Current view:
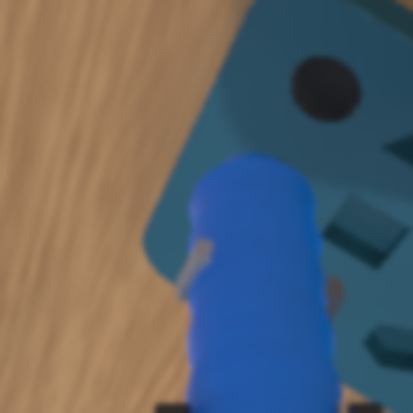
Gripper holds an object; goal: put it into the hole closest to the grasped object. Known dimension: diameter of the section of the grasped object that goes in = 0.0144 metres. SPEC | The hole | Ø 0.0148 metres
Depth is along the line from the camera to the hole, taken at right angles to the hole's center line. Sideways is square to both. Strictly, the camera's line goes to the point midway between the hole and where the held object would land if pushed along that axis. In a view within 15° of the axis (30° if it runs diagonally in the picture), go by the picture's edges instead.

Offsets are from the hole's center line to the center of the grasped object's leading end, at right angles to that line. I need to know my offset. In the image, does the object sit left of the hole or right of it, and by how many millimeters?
Left of it, 2.7 mm
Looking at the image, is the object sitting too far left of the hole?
Yes
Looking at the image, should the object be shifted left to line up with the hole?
No
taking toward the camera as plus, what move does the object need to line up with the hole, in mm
+1.5 mm
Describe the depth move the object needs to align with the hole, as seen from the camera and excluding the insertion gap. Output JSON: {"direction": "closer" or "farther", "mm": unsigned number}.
{"direction": "closer", "mm": 1.5}
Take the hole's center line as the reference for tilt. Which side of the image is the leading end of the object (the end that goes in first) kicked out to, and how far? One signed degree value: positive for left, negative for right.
20°
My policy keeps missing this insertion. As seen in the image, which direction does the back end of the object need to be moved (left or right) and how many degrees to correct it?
Left, 20 degrees
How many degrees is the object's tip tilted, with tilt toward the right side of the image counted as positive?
-20°
